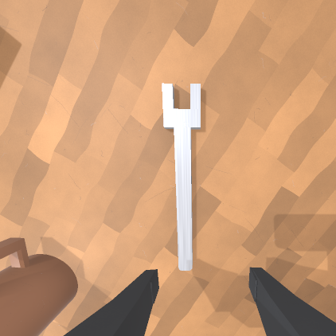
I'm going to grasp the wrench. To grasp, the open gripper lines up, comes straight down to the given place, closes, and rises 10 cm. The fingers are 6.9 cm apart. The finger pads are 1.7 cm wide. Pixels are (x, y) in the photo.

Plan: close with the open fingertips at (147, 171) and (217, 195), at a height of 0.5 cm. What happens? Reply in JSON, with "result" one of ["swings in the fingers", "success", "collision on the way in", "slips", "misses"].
{"result": "success"}
